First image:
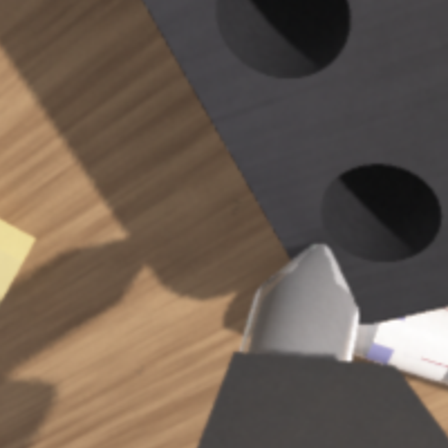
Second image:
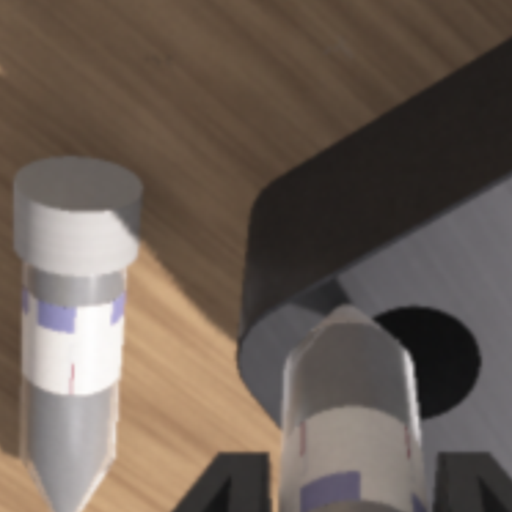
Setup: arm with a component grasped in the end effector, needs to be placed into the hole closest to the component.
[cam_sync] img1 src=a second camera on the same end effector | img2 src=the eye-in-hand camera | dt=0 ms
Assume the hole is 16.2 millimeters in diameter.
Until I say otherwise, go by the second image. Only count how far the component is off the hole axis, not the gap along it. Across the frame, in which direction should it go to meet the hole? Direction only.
right
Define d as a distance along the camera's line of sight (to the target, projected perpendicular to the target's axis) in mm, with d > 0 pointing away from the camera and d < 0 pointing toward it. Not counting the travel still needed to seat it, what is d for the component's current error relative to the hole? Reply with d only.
-8
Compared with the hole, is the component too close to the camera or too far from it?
Too close
